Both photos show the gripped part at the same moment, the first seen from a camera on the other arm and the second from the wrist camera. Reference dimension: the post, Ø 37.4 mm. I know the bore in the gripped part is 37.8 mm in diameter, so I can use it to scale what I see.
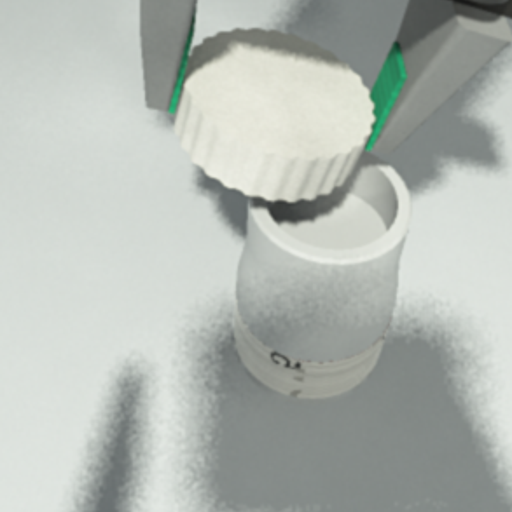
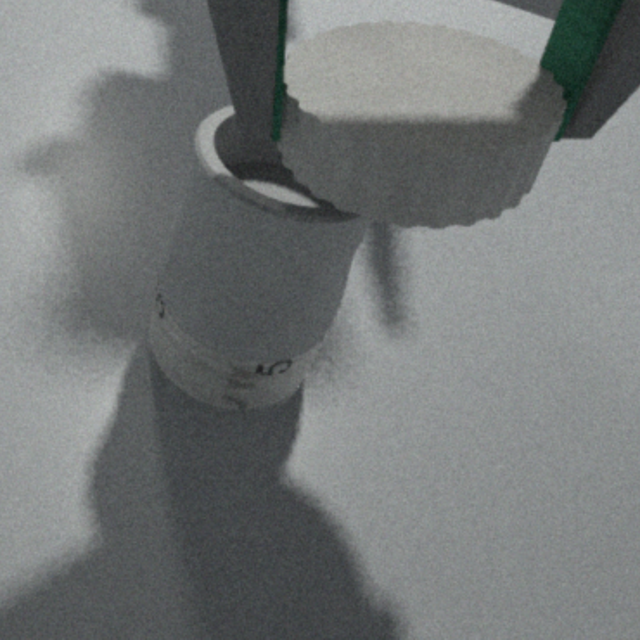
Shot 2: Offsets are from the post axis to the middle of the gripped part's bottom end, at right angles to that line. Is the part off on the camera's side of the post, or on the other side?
the camera's side
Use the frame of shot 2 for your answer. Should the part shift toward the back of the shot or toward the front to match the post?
Toward the back
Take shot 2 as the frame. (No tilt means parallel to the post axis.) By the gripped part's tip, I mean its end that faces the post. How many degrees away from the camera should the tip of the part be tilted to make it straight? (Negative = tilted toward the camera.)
-4°
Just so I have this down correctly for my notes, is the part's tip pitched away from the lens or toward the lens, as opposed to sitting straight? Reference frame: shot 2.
Away
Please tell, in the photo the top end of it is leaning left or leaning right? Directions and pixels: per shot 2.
left
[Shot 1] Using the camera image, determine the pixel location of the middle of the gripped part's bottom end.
(266, 130)
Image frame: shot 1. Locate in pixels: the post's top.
(331, 196)
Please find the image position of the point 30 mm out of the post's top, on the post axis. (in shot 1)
(347, 95)
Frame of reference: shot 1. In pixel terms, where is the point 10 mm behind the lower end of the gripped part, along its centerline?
(277, 97)
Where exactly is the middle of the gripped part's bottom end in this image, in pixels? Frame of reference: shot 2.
(401, 145)
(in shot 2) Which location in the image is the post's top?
(292, 153)
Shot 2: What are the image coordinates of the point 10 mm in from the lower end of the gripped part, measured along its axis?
(414, 91)
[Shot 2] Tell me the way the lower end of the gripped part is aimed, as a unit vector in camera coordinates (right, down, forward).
[0.00, 0.74, 0.67]
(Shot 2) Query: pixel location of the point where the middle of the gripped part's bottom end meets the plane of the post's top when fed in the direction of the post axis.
(376, 196)
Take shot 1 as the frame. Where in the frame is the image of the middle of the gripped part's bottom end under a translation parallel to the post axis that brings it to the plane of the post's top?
(263, 165)
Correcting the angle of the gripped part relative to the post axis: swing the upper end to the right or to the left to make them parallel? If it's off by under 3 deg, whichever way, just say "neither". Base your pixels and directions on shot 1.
left
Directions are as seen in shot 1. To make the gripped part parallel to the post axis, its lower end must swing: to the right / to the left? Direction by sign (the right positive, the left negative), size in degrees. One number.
12
